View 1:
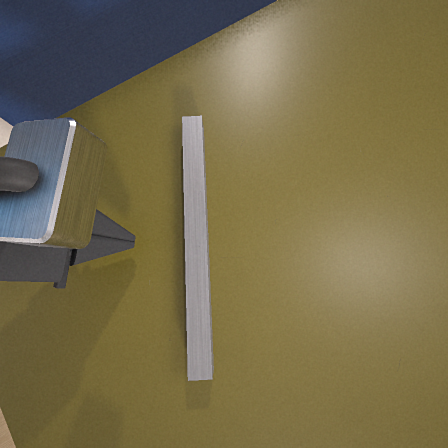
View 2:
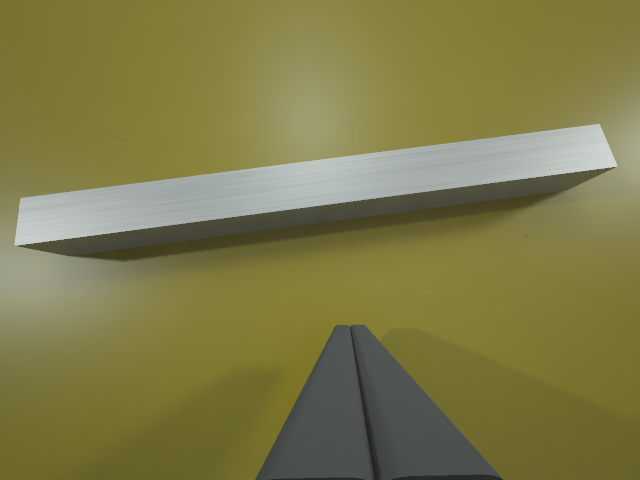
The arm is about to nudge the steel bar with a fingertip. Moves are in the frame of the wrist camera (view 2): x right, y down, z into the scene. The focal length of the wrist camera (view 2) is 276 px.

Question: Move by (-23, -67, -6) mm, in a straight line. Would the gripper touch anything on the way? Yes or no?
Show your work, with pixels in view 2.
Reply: Path of the gripper's tip: (349, 331) to (287, 153)
Height above the table: 18 mm to 39 mm
Nothing is in the way.
Answer: No

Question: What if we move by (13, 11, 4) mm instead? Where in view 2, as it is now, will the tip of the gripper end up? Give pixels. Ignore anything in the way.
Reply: (380, 355)

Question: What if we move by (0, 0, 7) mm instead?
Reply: (347, 326)
